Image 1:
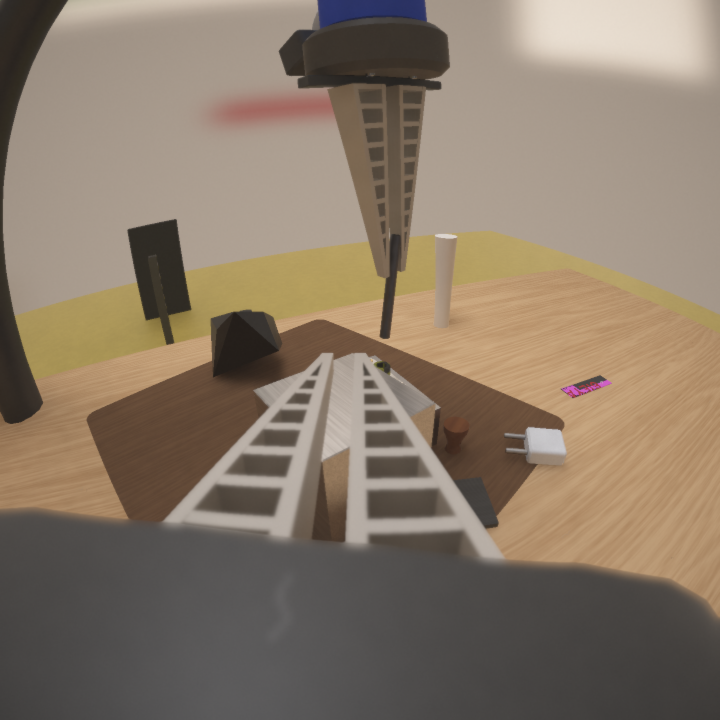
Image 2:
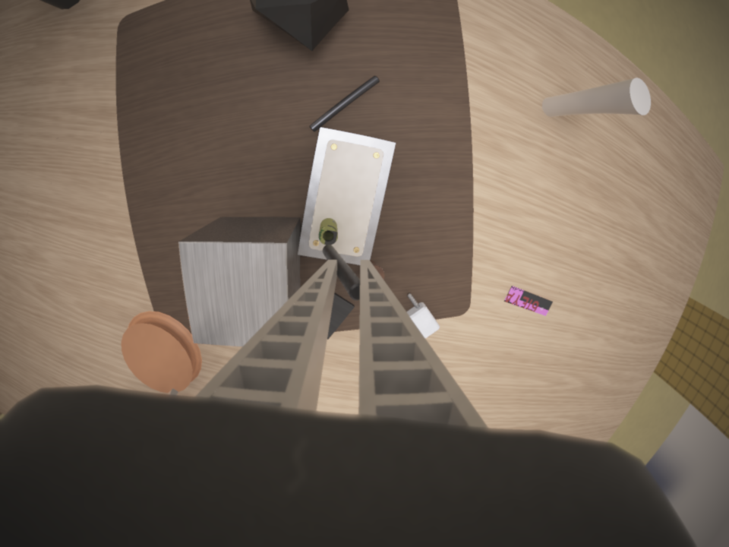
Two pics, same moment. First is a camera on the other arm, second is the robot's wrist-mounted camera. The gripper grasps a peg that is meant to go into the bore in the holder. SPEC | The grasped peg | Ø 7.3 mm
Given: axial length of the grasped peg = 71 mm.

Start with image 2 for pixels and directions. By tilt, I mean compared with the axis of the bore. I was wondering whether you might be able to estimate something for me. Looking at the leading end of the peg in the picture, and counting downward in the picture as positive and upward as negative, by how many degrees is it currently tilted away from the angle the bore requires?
+2°
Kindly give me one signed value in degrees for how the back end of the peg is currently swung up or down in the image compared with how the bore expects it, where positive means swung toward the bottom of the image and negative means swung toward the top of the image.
-2°
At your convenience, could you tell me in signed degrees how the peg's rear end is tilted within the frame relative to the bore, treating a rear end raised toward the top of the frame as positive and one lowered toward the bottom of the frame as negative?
+2°
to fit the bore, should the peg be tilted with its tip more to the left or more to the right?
right
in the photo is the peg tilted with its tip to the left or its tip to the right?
left
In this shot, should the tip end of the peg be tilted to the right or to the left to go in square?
It should be tilted to the right.
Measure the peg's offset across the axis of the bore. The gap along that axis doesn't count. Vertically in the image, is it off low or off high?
Low
